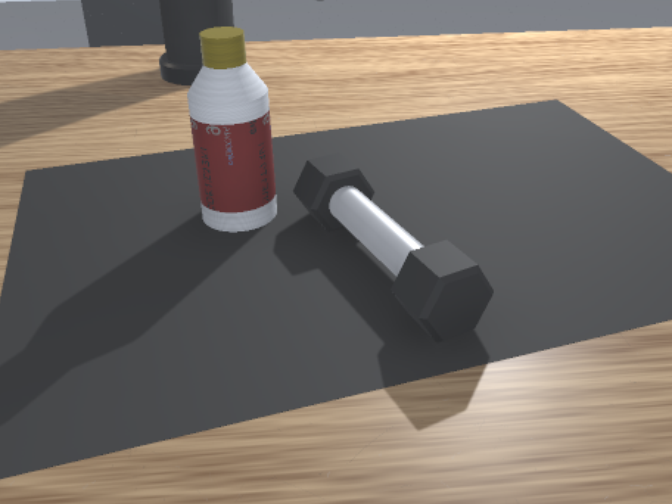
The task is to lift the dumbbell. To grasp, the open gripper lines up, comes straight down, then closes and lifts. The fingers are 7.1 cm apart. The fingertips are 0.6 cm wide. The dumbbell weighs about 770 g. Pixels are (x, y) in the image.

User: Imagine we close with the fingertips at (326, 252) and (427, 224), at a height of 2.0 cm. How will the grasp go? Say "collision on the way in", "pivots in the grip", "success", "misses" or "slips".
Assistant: success
